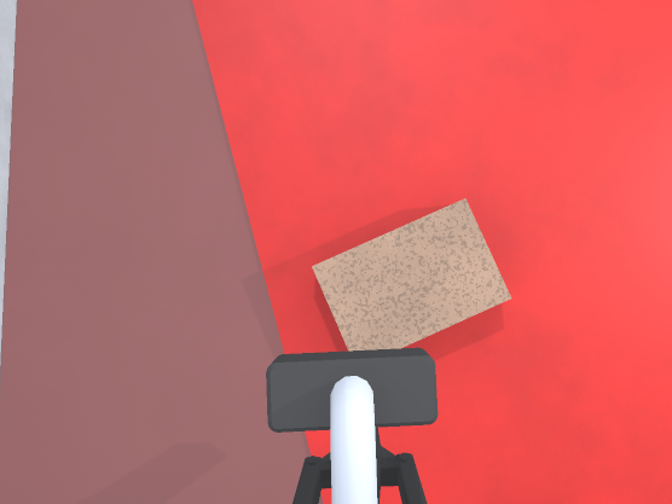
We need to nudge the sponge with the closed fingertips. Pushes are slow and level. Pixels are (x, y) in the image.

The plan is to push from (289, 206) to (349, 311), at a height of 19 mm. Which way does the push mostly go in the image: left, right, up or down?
down

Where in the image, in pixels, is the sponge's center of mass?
(409, 282)

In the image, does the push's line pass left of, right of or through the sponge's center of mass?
Left of it

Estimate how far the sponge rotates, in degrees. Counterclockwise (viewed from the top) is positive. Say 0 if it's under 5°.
34
